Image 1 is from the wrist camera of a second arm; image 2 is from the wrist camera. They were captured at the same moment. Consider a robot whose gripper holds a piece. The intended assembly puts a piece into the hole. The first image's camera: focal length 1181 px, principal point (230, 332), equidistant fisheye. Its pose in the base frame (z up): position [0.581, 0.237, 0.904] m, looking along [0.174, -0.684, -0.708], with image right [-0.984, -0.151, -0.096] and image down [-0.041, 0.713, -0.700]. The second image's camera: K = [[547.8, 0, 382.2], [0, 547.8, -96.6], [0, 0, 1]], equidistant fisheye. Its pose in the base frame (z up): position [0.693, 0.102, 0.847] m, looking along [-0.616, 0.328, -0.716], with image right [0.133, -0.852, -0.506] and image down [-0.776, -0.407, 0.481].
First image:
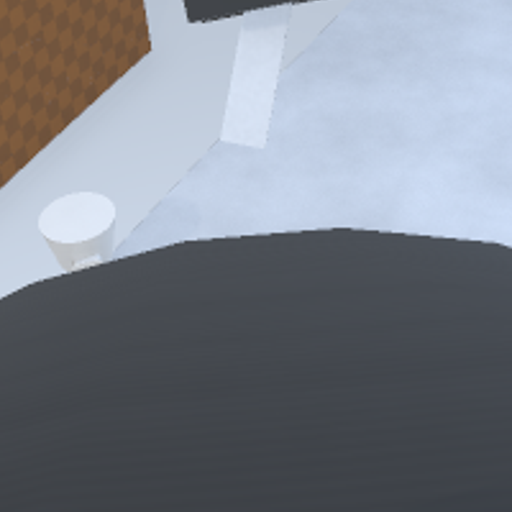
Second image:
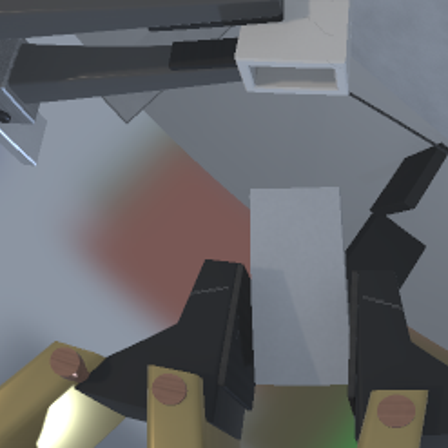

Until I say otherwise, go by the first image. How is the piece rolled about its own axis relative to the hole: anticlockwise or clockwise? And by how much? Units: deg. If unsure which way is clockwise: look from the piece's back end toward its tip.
0°
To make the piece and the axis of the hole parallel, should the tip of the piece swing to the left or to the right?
right
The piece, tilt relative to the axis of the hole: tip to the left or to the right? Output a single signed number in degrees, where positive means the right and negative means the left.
-11
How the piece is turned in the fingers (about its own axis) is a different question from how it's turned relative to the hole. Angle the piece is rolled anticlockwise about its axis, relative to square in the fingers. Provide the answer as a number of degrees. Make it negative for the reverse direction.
0
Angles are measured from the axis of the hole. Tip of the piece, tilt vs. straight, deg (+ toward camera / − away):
5°
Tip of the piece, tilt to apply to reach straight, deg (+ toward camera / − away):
-5°
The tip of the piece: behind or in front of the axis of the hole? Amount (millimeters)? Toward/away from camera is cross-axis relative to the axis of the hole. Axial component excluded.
behind, 3.3 mm
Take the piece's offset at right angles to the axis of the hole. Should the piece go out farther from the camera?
No
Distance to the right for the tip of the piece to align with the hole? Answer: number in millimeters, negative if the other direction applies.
2.6
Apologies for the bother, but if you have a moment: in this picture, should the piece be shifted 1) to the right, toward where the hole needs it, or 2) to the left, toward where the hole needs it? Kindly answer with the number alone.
1
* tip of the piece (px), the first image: (244, 143)
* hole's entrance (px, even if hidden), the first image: (265, 345)
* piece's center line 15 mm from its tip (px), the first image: (266, 23)
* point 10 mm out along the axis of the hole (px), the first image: (265, 266)
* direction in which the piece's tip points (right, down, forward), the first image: [-0.18, 0.97, 0.18]
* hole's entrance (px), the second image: (292, 78)
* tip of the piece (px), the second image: (296, 191)
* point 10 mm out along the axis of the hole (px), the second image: (287, 123)
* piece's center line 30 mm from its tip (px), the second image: (304, 366)
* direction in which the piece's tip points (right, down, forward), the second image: [-0.08, -0.75, 0.65]
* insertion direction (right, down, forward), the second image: [0.00, -0.62, 0.78]
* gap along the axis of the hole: 24.7 mm
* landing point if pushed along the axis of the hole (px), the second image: (307, 71)
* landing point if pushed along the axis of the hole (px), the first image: (244, 338)
